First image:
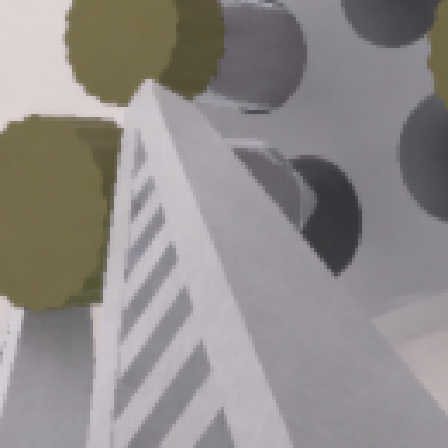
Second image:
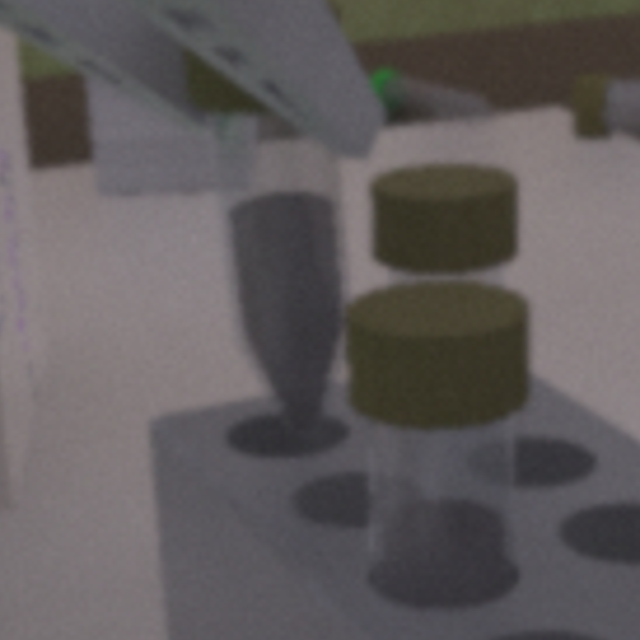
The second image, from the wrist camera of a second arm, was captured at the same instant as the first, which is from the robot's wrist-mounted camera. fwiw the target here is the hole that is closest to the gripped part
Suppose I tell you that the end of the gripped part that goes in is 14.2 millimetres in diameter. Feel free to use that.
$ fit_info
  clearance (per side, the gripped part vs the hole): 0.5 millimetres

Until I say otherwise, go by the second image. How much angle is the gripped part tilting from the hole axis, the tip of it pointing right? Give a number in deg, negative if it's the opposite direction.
3

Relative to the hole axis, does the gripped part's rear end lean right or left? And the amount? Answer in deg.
left, 3°

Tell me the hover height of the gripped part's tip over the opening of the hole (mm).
0.3 mm

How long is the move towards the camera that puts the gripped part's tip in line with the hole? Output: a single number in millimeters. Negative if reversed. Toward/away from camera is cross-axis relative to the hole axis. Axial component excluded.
0.5

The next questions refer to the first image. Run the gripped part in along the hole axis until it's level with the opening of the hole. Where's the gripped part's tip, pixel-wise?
(304, 199)

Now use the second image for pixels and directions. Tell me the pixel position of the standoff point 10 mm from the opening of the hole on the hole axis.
(282, 356)

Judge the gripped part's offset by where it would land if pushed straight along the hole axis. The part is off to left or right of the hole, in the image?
Right

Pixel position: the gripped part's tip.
(305, 429)

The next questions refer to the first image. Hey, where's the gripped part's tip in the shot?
(303, 199)

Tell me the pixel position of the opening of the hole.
(308, 218)

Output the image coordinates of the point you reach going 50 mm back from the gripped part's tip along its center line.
(40, 210)

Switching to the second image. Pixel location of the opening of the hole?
(287, 434)

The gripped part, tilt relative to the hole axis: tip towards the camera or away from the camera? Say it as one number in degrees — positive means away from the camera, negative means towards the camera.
3

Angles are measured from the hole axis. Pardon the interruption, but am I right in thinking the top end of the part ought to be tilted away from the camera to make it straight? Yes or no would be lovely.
Yes

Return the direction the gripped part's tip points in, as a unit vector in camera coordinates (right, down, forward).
[0.09, 0.91, 0.41]

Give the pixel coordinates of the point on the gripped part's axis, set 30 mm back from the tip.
(279, 193)

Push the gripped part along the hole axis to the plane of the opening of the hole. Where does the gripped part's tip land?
(305, 431)

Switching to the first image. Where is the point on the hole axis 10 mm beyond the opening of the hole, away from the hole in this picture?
(262, 216)
